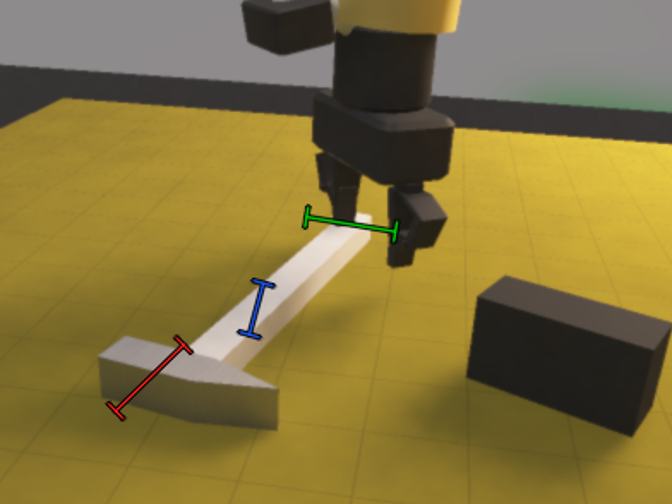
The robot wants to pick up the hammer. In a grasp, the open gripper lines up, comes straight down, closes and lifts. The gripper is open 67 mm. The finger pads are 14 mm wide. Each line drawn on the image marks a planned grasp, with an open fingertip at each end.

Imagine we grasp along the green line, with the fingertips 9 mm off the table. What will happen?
It swings in the fingers, since they grip too far from its center of mass.
